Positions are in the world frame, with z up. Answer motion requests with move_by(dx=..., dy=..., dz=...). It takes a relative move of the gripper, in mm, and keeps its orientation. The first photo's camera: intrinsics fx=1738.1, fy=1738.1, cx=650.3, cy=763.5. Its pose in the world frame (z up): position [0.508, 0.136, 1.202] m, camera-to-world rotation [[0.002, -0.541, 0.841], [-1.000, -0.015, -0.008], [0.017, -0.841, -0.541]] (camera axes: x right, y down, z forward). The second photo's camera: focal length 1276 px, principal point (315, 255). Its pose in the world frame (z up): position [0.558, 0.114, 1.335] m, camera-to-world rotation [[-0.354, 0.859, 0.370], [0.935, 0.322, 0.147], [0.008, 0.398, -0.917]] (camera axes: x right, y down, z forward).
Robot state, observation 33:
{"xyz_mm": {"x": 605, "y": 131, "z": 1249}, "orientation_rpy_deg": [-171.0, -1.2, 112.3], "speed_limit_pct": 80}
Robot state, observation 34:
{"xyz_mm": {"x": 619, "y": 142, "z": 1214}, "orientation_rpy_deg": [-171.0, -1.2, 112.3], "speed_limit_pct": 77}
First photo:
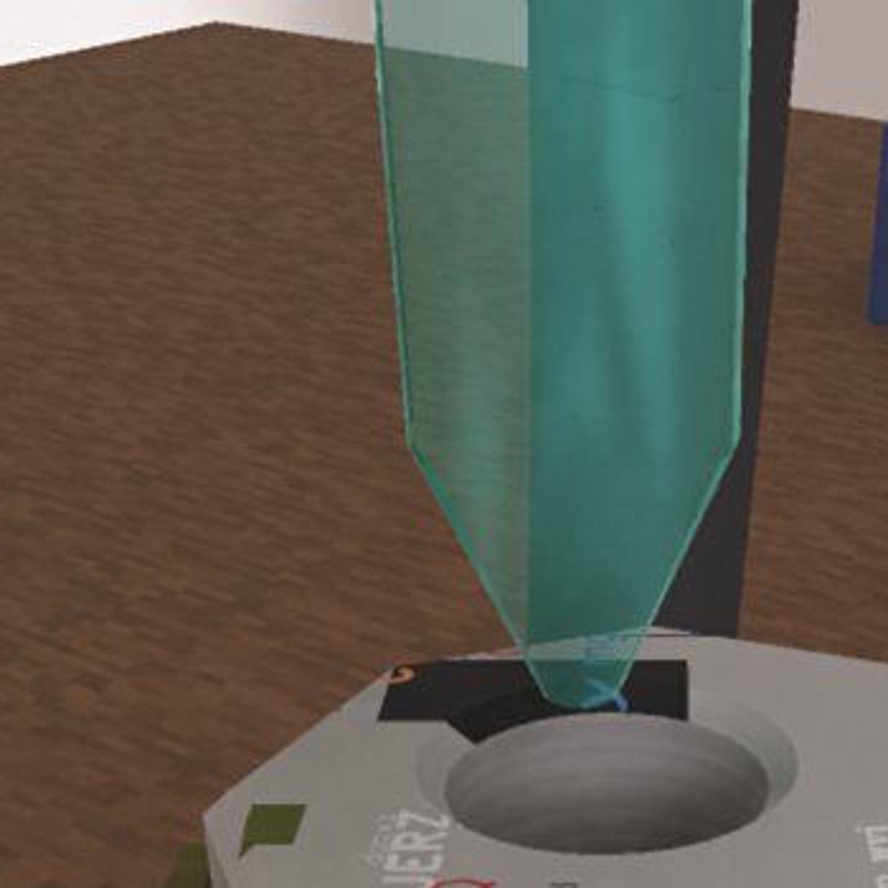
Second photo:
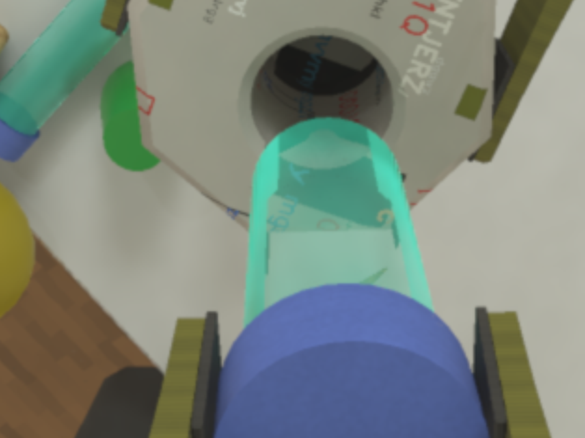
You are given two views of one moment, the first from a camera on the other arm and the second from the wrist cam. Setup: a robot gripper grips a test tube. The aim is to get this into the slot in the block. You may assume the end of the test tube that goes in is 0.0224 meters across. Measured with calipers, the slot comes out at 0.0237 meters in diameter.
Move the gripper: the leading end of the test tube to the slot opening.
move_by(dx=-5, dy=-2, dz=-3)

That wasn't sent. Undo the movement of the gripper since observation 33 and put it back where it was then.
move_by(dx=-14, dy=-11, dz=35)

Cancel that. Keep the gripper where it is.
move_by(dx=0, dy=0, dz=0)
